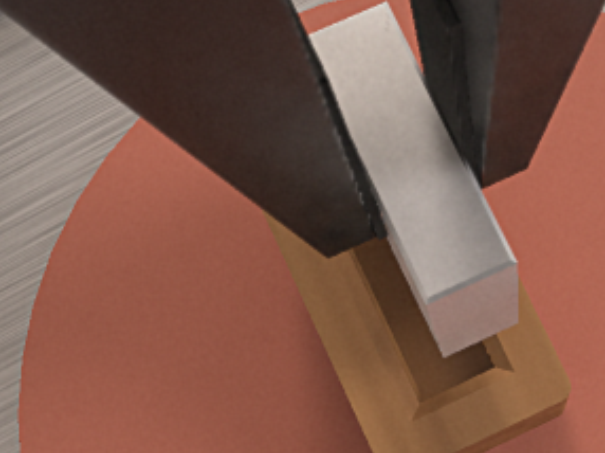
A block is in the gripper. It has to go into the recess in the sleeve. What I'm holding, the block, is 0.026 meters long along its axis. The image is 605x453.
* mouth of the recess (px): (403, 272)
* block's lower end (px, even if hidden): (427, 228)
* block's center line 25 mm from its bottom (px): (405, 148)
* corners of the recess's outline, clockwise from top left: (315, 182), (389, 147), (494, 365), (417, 402)
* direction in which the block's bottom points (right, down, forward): [0.00, 0.22, 0.98]
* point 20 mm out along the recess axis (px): (382, 236)
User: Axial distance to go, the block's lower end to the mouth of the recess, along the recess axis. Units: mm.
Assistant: Hard to tell when looking along the axis: about 6 to 21 mm. A look from the side would help.
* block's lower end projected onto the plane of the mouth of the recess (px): (434, 246)
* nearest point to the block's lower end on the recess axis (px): (394, 256)
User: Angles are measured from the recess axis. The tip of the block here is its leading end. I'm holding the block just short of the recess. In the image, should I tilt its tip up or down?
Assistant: Up
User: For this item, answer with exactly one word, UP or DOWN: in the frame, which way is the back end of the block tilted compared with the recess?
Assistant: UP
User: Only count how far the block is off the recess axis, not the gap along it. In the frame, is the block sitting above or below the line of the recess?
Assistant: Above
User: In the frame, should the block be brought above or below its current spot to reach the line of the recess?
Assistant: Below
